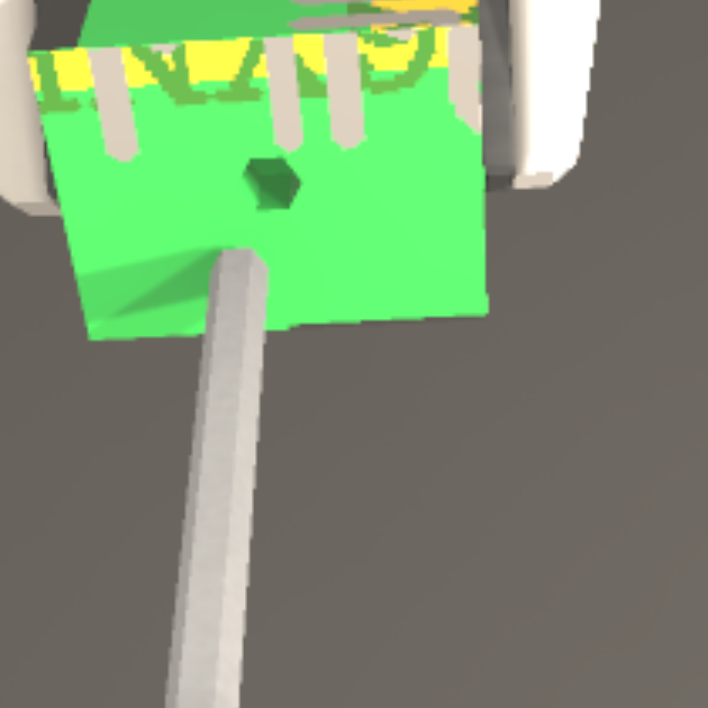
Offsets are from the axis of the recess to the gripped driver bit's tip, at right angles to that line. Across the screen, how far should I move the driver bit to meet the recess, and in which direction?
1.2 mm to the right
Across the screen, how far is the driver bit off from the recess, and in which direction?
1.2 mm to the left
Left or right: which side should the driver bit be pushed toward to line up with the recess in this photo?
right
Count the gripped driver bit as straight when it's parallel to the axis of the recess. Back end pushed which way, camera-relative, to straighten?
Toward the camera.
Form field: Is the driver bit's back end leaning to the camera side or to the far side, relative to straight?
The back end leans 6° to the far side.
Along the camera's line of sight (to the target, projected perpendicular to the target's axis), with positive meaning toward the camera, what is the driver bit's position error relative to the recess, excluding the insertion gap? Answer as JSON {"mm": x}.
{"mm": -5.5}
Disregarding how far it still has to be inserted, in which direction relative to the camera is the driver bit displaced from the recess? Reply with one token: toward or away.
away
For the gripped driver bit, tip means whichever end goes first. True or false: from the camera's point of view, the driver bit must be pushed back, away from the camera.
False
